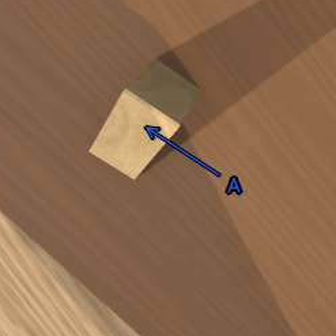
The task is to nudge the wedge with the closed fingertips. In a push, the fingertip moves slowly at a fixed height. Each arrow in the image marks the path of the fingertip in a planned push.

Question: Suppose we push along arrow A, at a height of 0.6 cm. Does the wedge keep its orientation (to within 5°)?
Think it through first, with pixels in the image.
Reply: The push goes from (219, 175) to (146, 127).
In the image, it goes mostly left.
The center of mass is at (145, 118). Projected to the push's height, it's at (151, 110).
The push's line passes below the center of mass.
Pushing left, below the center of mass, turns it clockwise.
Answer: No.
